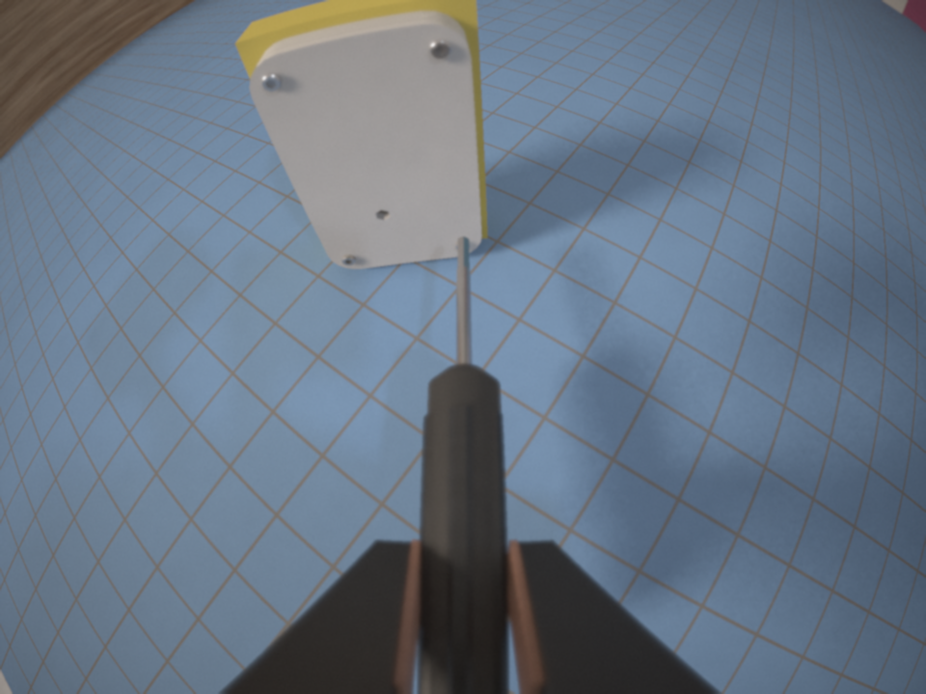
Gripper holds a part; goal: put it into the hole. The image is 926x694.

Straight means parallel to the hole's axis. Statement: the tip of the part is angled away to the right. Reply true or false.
true

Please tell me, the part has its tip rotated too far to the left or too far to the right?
Too far to the right.

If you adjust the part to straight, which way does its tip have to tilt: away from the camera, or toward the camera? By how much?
Toward the camera, 5 degrees

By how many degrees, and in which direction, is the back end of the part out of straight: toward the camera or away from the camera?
5°, toward the camera

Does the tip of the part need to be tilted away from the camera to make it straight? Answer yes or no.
no

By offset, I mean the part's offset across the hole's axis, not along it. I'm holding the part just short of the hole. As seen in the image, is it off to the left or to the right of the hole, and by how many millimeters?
To the right, 19.6 mm
